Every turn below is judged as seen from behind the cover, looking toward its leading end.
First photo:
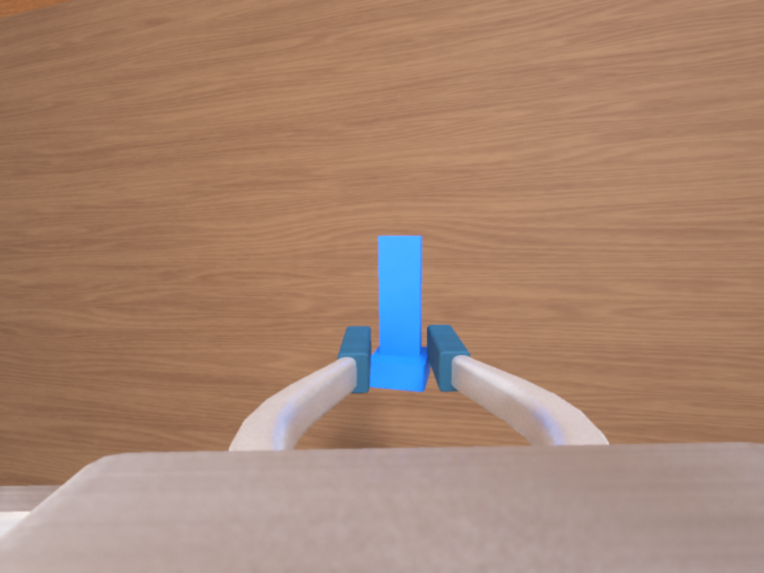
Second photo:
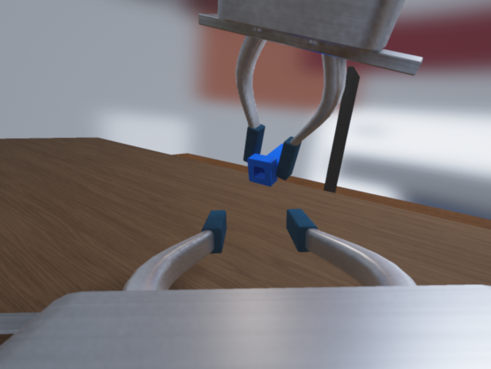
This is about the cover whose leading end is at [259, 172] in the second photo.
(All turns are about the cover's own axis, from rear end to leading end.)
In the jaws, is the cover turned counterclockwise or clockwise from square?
Clockwise
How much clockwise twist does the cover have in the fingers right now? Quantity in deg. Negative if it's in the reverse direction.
14
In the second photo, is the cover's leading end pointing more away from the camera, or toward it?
Toward
